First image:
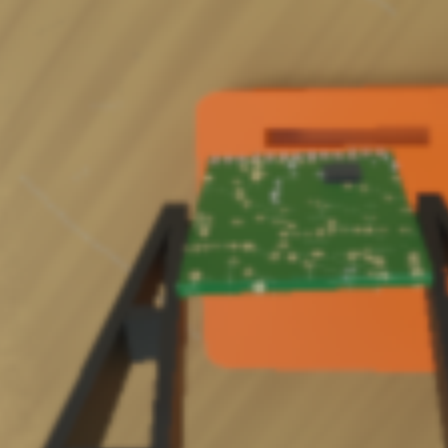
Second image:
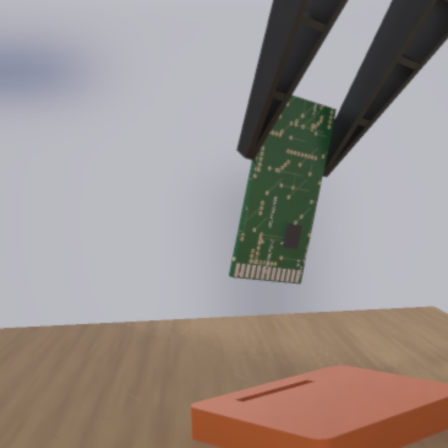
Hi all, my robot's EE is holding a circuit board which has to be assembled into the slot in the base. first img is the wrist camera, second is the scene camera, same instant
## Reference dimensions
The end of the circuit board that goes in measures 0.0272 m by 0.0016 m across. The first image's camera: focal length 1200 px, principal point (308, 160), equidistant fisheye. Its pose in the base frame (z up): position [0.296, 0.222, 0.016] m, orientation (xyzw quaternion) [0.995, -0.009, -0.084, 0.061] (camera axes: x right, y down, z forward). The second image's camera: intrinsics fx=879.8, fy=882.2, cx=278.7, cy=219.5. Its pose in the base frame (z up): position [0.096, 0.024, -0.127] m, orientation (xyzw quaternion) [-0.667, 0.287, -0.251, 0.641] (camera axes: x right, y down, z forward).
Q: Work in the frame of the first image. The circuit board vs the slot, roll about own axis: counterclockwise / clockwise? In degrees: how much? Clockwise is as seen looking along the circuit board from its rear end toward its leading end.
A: 0 deg
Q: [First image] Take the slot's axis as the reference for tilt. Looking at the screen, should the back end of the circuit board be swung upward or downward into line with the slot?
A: upward
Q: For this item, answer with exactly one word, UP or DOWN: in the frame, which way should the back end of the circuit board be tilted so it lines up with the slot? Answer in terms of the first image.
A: UP
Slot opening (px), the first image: (345, 137)
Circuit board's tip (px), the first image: (300, 157)
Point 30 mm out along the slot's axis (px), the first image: (318, 157)
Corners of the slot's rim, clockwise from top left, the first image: (263, 128), (429, 126), (429, 146), (264, 147)
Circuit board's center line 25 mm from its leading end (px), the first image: (302, 209)
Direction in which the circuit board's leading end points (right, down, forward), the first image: [-0.02, -0.27, 0.96]
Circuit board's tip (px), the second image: (265, 280)
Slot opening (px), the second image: (276, 390)
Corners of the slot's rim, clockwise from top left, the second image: (234, 399), (307, 379), (315, 381), (242, 401)
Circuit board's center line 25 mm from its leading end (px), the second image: (283, 192)
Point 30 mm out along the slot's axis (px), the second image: (272, 284)
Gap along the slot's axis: 32 mm
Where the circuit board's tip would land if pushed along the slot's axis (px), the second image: (269, 391)
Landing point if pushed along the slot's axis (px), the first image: (331, 136)
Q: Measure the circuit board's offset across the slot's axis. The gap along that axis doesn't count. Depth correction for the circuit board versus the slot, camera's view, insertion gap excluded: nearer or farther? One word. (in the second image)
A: farther
